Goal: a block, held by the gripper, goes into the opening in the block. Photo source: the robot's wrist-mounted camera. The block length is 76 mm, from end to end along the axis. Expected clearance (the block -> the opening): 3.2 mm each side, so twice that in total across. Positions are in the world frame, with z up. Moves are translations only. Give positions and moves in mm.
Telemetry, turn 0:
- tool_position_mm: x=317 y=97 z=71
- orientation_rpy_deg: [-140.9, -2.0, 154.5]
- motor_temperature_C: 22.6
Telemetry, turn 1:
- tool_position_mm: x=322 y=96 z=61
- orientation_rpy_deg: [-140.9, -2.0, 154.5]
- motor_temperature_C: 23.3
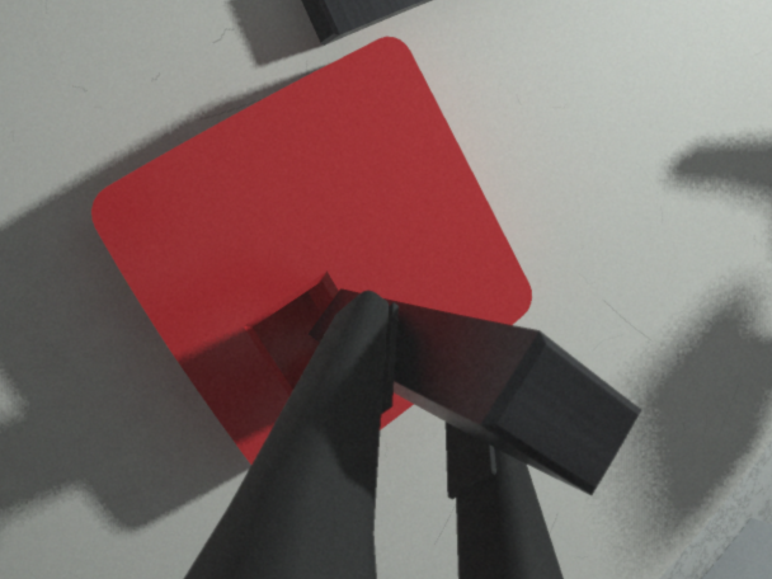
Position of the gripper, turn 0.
x=317 y=97 z=71

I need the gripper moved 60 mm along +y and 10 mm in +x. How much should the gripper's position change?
x=10 y=60 z=0

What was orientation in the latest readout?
[-140.9, -2.0, 154.5]
